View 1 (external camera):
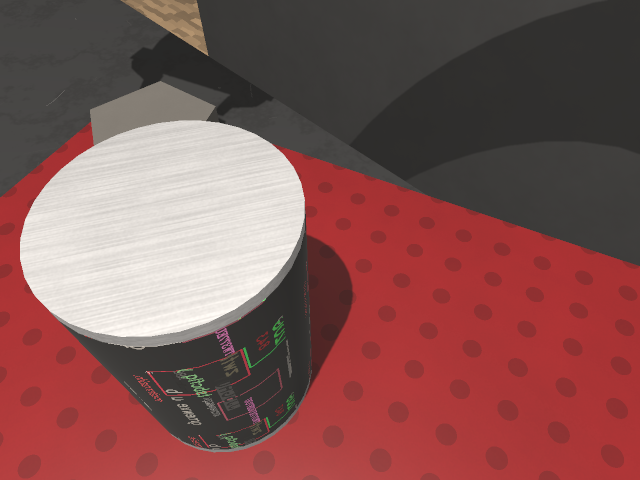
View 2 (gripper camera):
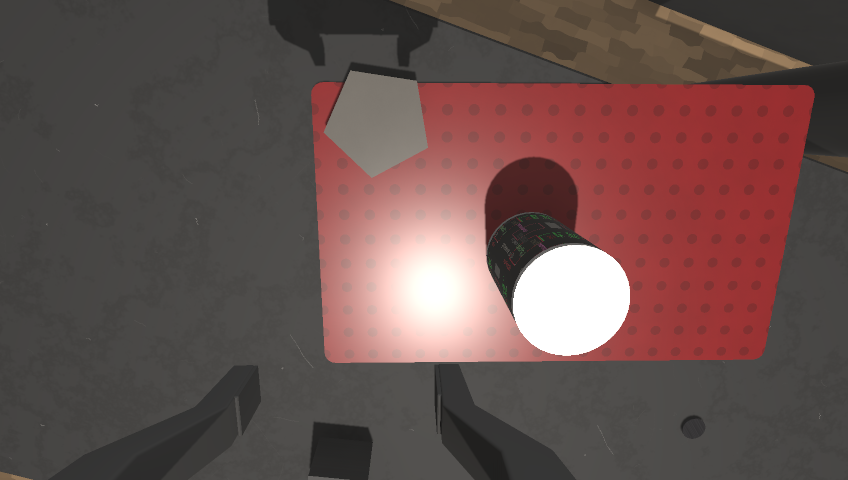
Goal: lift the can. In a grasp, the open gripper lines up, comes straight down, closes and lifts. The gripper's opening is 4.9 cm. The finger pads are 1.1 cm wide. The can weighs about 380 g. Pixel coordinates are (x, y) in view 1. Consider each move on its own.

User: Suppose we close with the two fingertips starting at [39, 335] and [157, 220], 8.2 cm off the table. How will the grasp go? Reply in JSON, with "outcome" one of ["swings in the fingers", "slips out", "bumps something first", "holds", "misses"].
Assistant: {"outcome": "bumps something first"}

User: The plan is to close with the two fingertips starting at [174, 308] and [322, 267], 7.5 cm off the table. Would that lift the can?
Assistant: No

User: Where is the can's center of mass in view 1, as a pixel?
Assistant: [207, 308]
